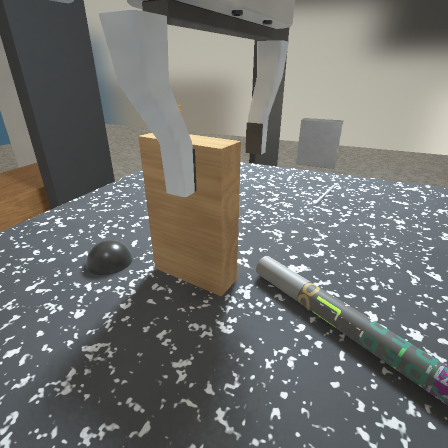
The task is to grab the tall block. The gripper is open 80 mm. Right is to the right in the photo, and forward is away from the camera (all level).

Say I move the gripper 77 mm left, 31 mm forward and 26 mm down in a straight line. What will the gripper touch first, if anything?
Nothing
